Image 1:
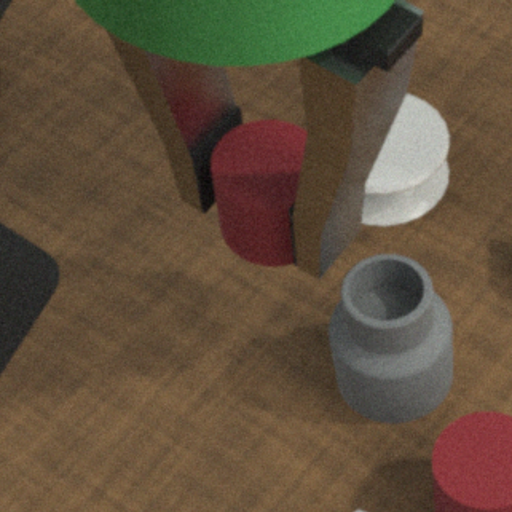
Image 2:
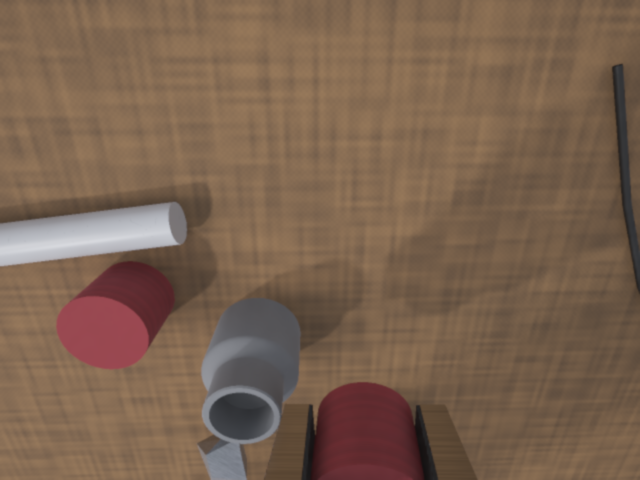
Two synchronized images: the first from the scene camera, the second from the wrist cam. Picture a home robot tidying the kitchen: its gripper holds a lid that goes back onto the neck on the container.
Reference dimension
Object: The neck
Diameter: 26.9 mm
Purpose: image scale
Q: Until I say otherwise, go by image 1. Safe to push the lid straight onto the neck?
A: No. Swing the lid's tail end 5° to the left and 5° further from the camera, pivoting on its leading end. Shift the lid 29.7 mm to the right and 29.2 mm nearer to the camera. Then slide it straight on.
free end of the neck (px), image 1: (386, 289)
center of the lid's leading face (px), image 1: (273, 222)
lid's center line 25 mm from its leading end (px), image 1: (269, 170)
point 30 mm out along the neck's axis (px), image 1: (379, 223)
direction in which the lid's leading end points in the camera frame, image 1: [-0.10, 0.44, 0.89]
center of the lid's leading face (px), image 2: (364, 417)
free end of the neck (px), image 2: (241, 417)
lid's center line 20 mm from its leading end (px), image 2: (366, 476)
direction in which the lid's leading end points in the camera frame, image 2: [0.08, -0.38, 0.92]
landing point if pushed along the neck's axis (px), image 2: (363, 412)
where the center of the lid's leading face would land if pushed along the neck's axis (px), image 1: (274, 227)
